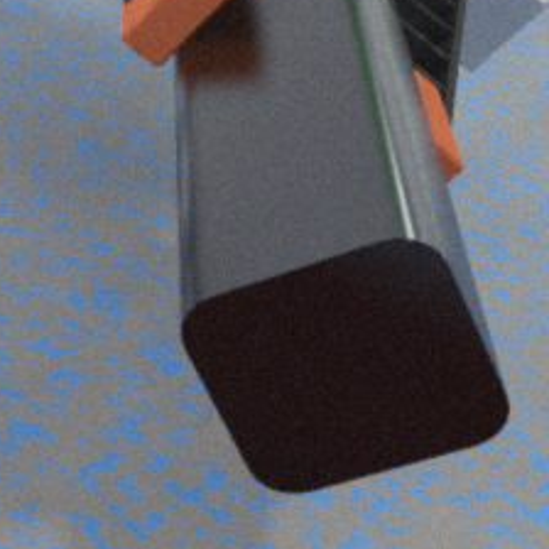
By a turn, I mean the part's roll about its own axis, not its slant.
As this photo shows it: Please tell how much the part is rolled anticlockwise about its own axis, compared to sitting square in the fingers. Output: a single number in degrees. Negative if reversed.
-25
